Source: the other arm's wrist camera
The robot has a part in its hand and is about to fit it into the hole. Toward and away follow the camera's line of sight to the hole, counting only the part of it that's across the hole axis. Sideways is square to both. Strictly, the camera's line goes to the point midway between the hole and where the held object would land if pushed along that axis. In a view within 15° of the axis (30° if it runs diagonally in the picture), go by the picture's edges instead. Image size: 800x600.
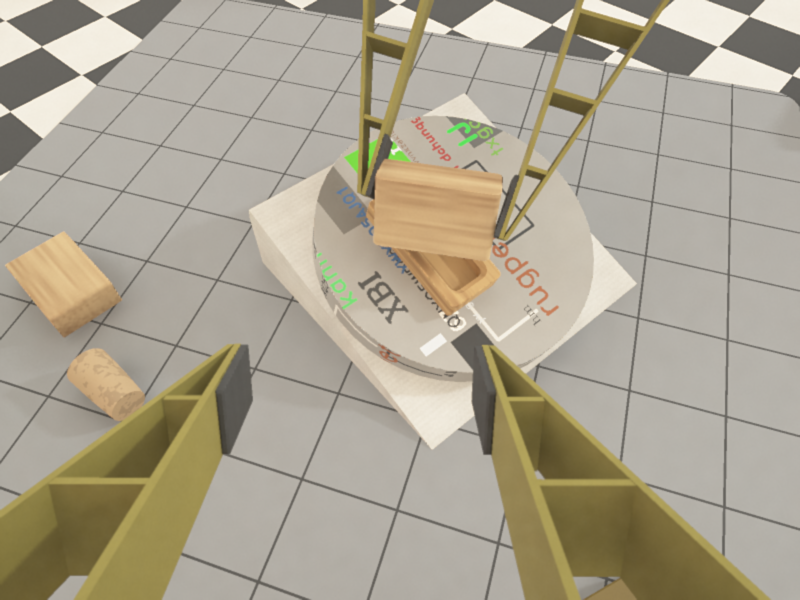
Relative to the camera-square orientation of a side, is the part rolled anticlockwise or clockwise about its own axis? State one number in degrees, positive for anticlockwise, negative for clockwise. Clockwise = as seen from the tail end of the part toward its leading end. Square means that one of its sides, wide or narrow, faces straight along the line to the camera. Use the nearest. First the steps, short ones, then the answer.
Across its leading end, its midline runs from (377, 234) to (489, 250)
Square to the camera, that would run from (376, 236) to (489, 248)
So it's rolled about 4° clockwise
=> -4
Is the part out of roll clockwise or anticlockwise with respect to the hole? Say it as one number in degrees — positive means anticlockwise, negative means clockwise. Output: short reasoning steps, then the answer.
Across its leading end, its midline runs from (377, 234) to (489, 250)
Matched to the hole, that would run from (395, 217) to (474, 269)
So it's rolled about 38° anticlockwise
=> +38
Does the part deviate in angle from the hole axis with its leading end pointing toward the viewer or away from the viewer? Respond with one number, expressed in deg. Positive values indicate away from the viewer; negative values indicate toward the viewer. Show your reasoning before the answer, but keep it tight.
Leading end at (432, 242)
20 mm back along its center line: (437, 198)
If it were straight, that would be at (445, 216)
The difference has a component of 17.0 px away from the viewer
At about 2.29 px/mm, that's 17.0 / 2.29 = 7.4 mm
Its tail end leans asin(7.4 / 20) = 22° that way, so its leading end points toward the viewer
=> -22
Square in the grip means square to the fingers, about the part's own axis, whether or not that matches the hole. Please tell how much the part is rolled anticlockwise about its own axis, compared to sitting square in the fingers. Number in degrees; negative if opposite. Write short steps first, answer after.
Across its leading end, its midline runs from (377, 234) to (489, 250)
Square in the fingers, that would run from (378, 231) to (488, 253)
So it's rolled about 5° anticlockwise
=> +5
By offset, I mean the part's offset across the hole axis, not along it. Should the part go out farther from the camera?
Yes
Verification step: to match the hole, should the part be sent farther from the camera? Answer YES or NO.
YES
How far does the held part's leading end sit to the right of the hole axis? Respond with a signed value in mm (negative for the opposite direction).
0.0
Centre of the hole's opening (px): (434, 238)
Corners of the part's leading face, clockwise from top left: (380, 224), (490, 240), (488, 261), (373, 244)
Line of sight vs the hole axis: 31 deg
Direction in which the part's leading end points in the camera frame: [-0.06, 0.76, 0.65]
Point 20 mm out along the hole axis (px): (446, 213)
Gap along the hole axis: 9.7 mm
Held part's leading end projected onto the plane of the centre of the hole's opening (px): (427, 253)
